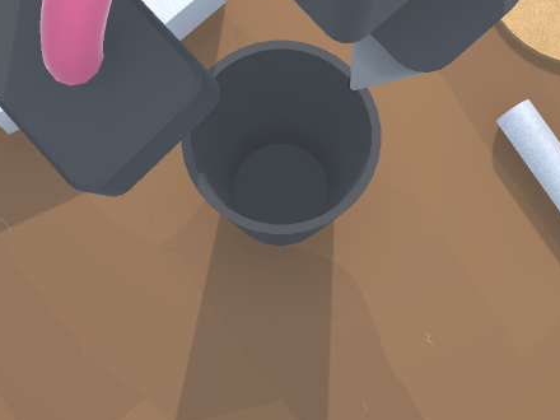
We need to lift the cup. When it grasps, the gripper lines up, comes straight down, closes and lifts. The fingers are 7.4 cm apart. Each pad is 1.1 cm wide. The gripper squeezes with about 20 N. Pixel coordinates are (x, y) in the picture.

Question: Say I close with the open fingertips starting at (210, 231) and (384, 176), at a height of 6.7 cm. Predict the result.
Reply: It's held firmly, and lifts cleanly.
